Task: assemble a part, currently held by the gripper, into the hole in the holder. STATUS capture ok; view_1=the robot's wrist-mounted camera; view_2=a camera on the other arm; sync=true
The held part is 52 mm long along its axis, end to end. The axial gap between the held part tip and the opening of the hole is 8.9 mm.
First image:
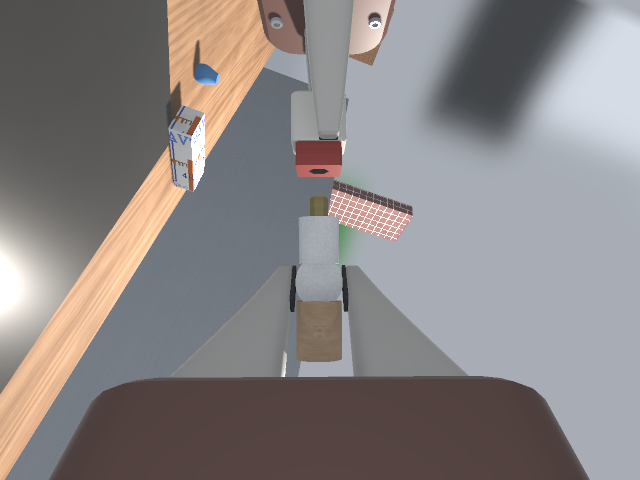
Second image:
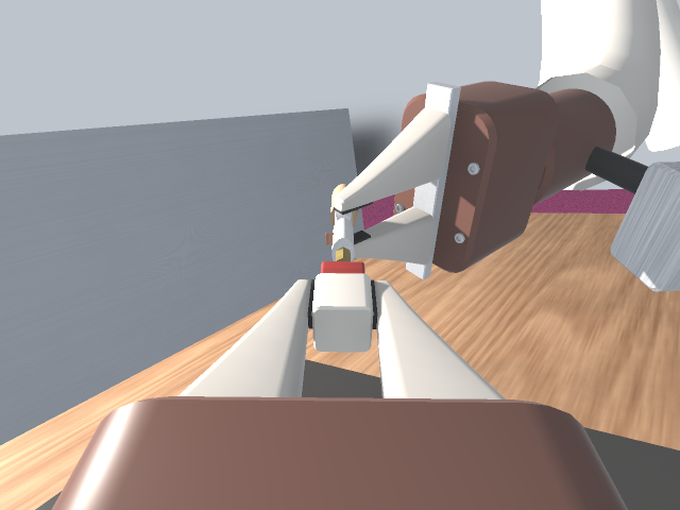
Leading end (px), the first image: (318, 197)
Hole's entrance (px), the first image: (318, 171)
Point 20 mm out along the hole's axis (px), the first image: (318, 231)
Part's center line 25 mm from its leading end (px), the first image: (319, 273)
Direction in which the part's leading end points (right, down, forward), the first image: [0.00, -1.00, 0.09]
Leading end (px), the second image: (343, 264)
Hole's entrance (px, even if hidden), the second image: (342, 279)
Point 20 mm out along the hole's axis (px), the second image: (343, 247)
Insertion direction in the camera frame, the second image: [-0.01, 0.57, -0.82]
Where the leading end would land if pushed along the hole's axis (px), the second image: (342, 279)
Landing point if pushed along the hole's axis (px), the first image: (318, 171)

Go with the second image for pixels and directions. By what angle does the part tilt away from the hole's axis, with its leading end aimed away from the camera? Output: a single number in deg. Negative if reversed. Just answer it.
0

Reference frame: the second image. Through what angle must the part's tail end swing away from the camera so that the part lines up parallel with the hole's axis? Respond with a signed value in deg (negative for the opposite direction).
0

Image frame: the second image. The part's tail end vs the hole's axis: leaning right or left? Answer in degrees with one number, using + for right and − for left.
0

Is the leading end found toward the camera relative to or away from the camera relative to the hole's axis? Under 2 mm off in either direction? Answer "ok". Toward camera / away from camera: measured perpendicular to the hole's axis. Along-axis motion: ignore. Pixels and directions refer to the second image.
ok
